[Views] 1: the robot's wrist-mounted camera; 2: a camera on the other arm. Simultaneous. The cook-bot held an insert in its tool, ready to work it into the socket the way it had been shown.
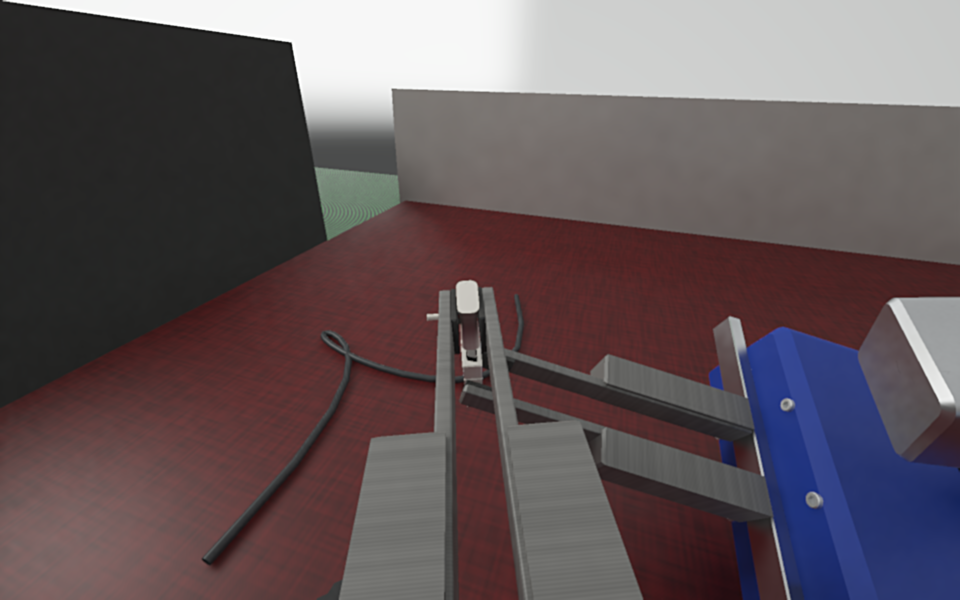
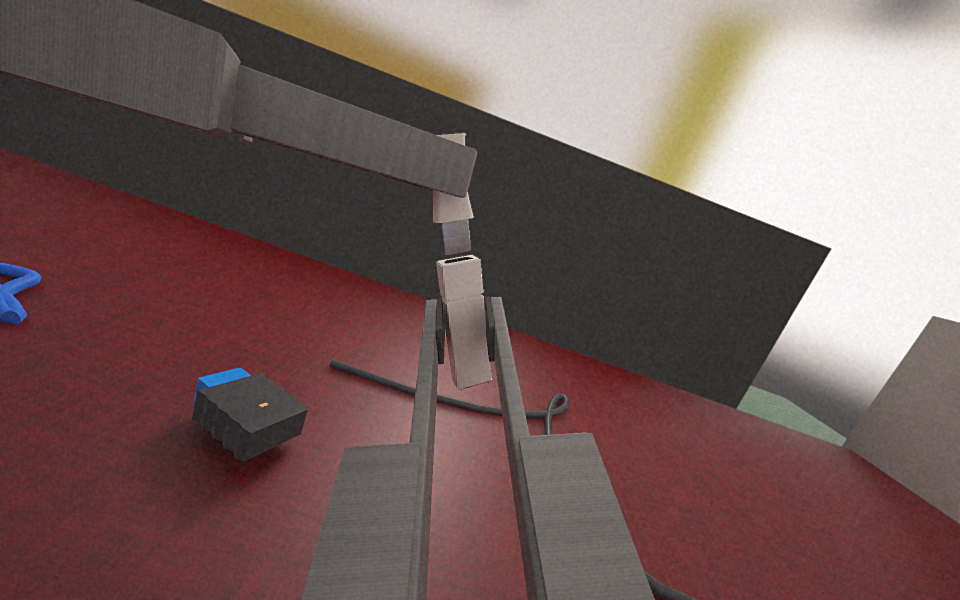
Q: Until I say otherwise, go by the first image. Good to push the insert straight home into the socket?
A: Yes. It's lined up and straight, so push it straight in.
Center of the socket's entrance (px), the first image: (471, 351)
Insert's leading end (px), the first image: (471, 348)
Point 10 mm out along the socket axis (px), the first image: (470, 337)
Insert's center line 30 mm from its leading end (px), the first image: (467, 298)
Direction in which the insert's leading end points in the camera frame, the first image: [0.01, 0.57, 0.82]
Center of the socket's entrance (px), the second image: (457, 259)
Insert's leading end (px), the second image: (457, 252)
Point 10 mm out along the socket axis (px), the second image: (453, 225)
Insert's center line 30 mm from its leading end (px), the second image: (443, 139)
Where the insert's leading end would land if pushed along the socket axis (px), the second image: (457, 259)
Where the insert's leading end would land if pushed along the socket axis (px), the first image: (471, 351)
